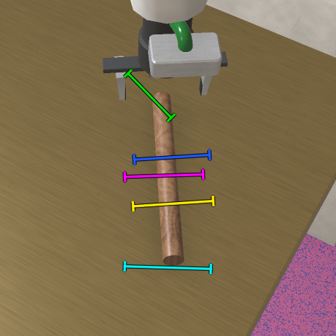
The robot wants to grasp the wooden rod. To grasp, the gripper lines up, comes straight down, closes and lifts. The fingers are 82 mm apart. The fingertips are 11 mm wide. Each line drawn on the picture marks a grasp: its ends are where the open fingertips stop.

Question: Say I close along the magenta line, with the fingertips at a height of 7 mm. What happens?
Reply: It's held firmly, and lifts cleanly.
